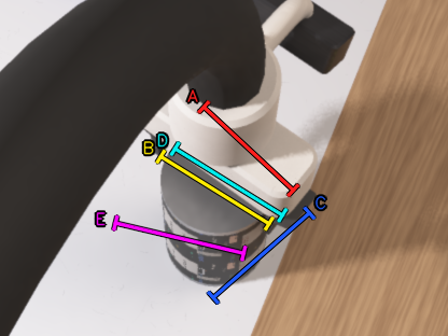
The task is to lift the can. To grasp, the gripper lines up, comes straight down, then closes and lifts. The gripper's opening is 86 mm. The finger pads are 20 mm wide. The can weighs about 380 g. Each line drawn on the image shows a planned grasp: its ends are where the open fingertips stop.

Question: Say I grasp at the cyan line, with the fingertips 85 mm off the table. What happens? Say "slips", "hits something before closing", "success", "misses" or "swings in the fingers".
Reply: success
